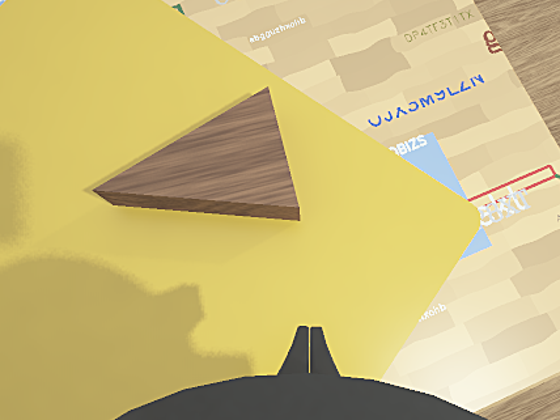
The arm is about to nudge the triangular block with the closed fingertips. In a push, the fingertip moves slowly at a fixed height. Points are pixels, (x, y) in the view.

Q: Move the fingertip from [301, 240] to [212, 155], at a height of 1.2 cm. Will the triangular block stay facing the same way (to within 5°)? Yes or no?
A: No
